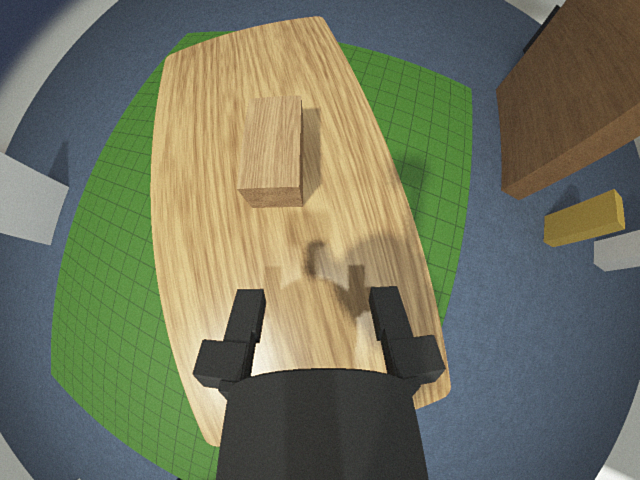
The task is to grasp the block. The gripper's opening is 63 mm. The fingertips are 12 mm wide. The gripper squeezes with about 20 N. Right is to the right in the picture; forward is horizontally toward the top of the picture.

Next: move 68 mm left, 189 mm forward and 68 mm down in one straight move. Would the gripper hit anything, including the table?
Yes.

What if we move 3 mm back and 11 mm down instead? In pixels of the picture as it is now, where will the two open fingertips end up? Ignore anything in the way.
[268, 299] and [366, 297]

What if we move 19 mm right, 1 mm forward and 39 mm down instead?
[301, 291] and [383, 288]

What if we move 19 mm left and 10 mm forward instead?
[235, 278] and [337, 278]
